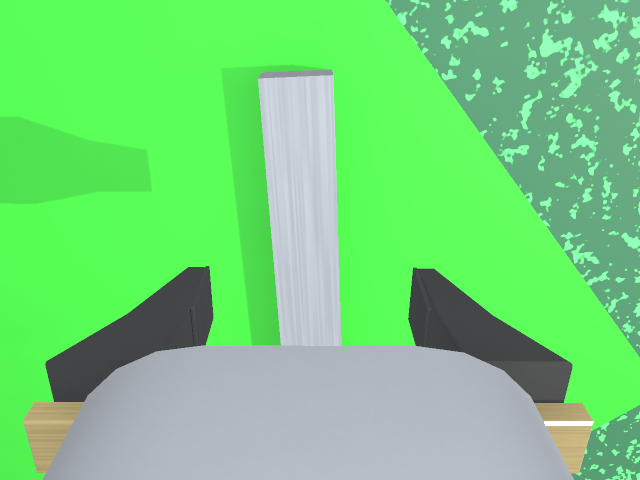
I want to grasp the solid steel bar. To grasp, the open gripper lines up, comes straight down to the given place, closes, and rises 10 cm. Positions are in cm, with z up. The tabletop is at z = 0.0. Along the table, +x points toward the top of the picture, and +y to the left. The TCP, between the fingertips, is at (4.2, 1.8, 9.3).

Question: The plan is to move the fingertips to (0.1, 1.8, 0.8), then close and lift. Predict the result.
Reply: It's held firmly, and lifts cleanly.

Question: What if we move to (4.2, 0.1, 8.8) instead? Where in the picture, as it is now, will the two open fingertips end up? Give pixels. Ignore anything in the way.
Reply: (272, 282) and (464, 283)
